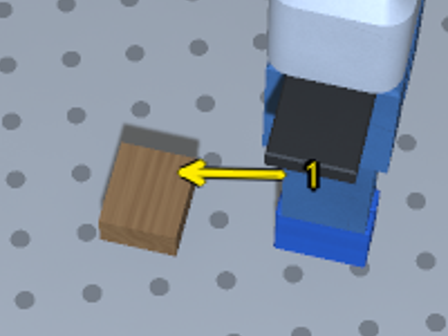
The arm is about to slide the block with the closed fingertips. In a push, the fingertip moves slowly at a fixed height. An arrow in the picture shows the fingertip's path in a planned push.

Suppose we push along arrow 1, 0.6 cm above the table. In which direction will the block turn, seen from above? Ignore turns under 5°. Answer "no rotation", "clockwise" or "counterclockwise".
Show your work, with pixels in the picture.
The push goes from (281, 174) to (183, 172).
In the picture, it goes mostly left.
The center of mass is at (148, 199).
The push's line passes above the center of mass.
Pushing left, above the center of mass, turns it counterclockwise.
Answer: counterclockwise
